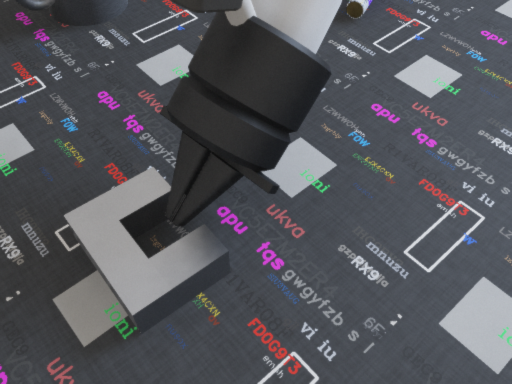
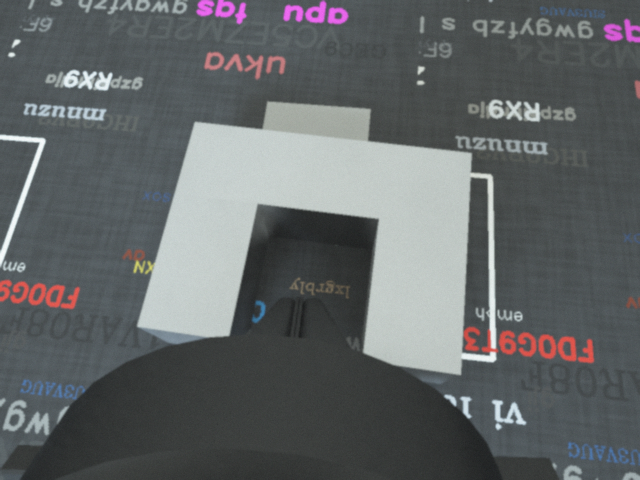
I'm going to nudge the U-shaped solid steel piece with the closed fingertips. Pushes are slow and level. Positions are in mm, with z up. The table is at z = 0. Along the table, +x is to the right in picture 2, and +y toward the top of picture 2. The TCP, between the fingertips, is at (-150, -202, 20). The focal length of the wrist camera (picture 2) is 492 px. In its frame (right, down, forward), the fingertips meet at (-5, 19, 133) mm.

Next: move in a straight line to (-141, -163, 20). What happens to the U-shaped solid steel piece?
It slides along with almost no turn.

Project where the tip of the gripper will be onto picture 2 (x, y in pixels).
(330, 180)

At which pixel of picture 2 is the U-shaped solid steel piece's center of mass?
(317, 237)

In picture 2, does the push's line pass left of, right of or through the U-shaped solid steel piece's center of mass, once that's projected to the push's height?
Through it

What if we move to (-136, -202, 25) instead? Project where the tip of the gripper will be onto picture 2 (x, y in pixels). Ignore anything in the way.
(349, 304)
